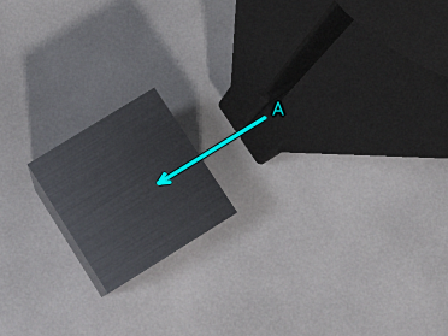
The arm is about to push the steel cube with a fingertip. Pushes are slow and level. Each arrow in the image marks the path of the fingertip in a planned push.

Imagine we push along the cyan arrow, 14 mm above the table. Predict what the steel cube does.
It slides along with almost no turn.

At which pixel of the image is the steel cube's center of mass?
[125, 200]

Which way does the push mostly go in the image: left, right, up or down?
left

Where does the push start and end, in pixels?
From [264, 117] to [159, 183]
